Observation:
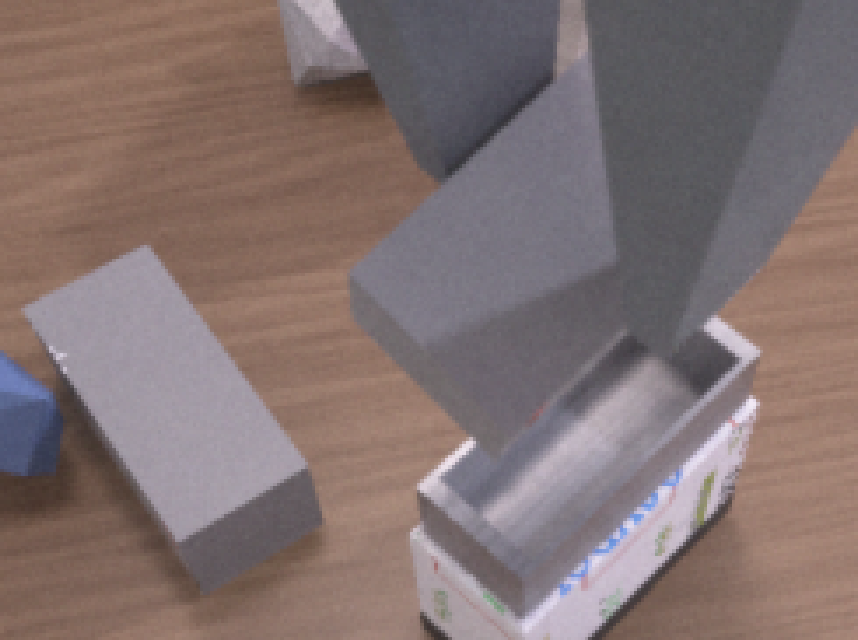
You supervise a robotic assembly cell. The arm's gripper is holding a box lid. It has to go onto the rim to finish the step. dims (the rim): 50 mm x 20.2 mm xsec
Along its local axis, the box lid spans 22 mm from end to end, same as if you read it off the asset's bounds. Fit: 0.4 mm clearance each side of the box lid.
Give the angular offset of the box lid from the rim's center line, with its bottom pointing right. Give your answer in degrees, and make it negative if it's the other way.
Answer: -7
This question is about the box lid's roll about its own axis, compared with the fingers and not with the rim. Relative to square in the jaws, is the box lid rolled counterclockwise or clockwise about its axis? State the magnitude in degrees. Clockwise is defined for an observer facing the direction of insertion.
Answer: clockwise, 2°
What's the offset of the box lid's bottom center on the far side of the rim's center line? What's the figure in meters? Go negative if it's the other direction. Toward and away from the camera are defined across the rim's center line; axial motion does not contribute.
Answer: 0.0044
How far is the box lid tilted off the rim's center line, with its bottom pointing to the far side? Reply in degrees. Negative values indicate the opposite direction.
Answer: 20
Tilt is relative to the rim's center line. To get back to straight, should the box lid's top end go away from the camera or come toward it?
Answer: Away
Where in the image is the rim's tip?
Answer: [594, 417]
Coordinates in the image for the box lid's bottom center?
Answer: [581, 239]
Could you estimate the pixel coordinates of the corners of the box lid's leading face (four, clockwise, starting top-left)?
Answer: [351, 319], [664, 27], [798, 164], [494, 463]
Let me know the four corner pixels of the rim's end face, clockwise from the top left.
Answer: [416, 486], [657, 271], [761, 351], [523, 580]
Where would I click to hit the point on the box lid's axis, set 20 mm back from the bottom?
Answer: [607, 188]
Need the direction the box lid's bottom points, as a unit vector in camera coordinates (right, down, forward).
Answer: [-0.14, 0.11, 0.98]
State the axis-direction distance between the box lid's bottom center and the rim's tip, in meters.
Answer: 0.0350 m
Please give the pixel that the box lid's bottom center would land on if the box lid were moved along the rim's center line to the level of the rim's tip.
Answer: [572, 388]
